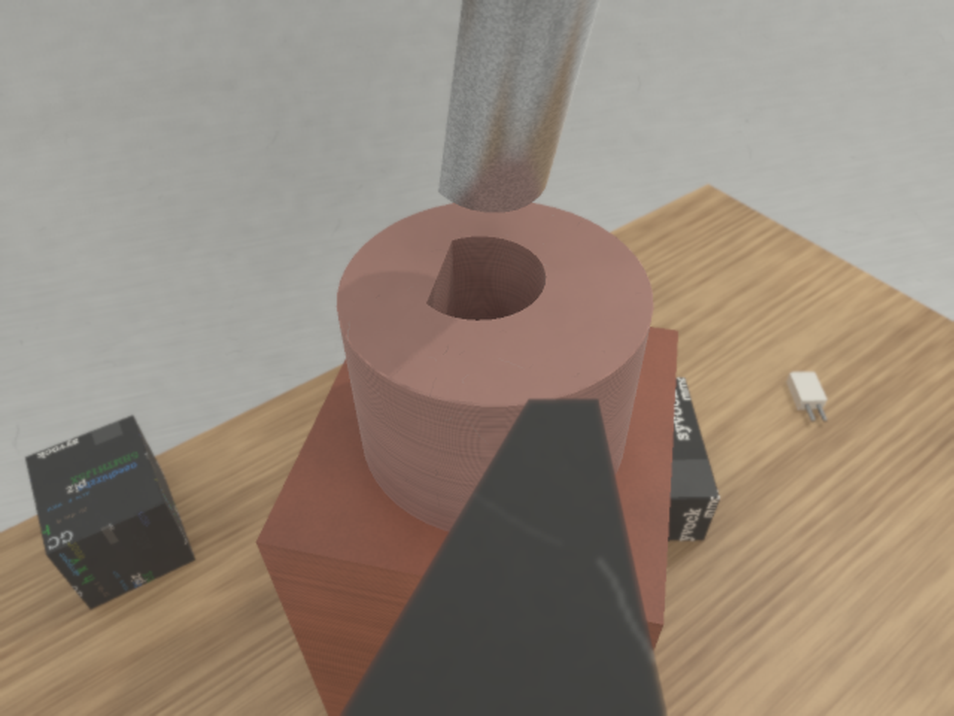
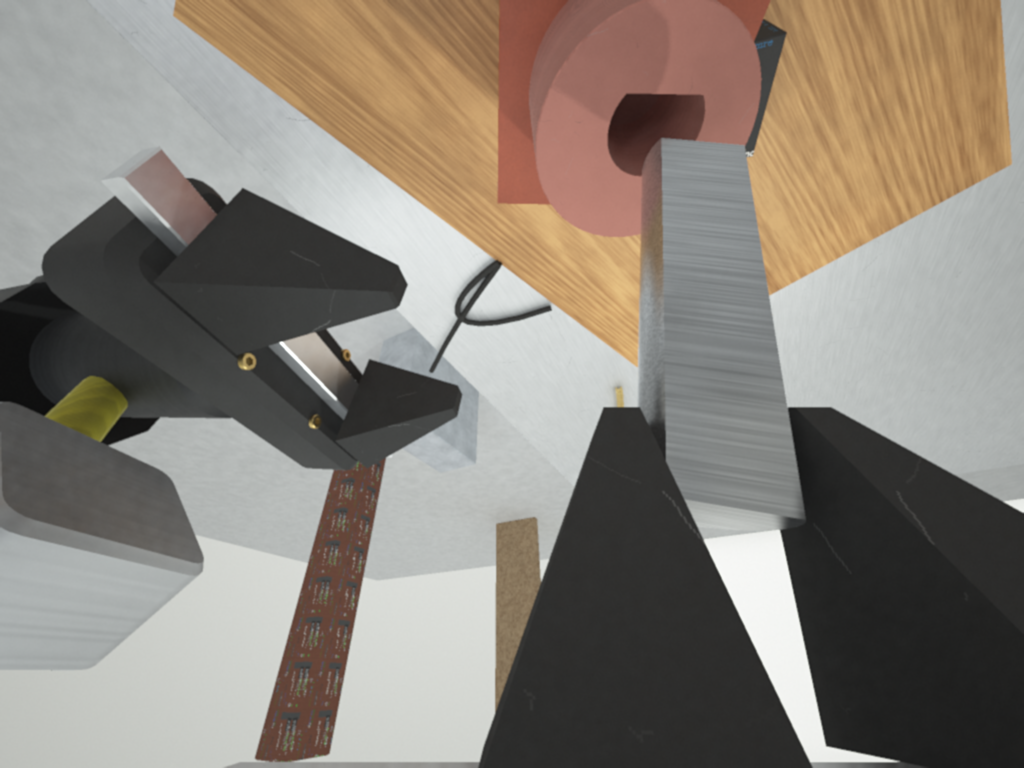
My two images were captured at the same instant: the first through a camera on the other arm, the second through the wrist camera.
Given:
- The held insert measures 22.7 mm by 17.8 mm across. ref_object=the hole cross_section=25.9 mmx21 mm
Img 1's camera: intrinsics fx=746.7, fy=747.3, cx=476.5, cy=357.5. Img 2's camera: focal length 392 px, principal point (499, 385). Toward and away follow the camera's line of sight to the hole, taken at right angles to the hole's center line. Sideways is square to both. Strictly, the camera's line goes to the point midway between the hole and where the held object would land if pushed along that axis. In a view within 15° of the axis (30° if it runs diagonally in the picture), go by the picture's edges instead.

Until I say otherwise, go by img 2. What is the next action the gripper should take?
Tilt the held insert's tail end 14.4° right, pivoting on its tip. Shift the held insert 2.2 mm left and 3.0 mm closer to the camera. Then slide it straight in.
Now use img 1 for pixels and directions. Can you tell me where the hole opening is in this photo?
(479, 275)
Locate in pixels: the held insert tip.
(485, 165)
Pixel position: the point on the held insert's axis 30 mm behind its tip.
(515, 9)
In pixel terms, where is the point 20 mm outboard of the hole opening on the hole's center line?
(478, 187)
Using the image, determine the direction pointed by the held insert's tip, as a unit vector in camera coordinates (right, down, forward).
[-0.13, 0.54, 0.83]
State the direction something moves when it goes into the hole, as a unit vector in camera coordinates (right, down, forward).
[0.01, 0.70, 0.71]
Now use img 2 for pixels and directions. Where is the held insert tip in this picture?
(690, 167)
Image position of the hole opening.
(654, 128)
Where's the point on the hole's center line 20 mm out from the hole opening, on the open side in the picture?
(674, 161)
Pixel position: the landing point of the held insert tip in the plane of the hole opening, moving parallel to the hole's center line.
(667, 130)
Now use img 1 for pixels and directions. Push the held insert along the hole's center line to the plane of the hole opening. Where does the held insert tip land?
(486, 264)
